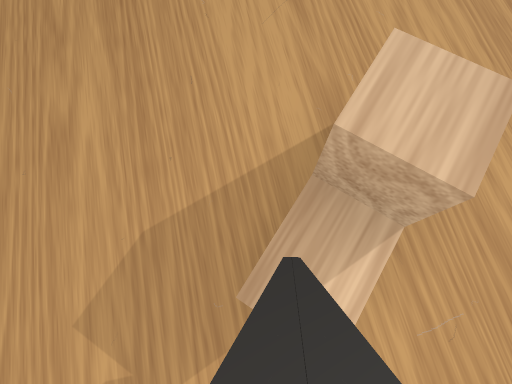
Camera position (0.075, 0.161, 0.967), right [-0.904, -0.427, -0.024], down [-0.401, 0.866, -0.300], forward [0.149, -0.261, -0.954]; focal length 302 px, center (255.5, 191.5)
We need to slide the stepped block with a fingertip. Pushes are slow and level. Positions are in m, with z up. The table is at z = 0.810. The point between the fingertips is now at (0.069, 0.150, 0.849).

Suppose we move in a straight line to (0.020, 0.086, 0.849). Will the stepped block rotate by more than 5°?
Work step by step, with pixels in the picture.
The push goes from (290, 265) to (463, 171).
In the picture, it goes mostly right.
The center of mass is at (379, 168). Projected to the push's height, it's at (391, 155).
The push's line passes below the center of mass.
Pushing right, below the center of mass, turns it counterclockwise.
Answer: Yes.

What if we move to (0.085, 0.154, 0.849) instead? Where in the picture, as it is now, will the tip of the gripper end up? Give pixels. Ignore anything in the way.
(247, 255)

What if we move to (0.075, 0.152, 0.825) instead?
(272, 268)

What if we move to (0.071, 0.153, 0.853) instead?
(284, 270)

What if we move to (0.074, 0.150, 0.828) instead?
(276, 263)

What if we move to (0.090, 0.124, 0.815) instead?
(266, 206)

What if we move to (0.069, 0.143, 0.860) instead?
(300, 244)

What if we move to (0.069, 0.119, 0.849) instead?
(321, 193)
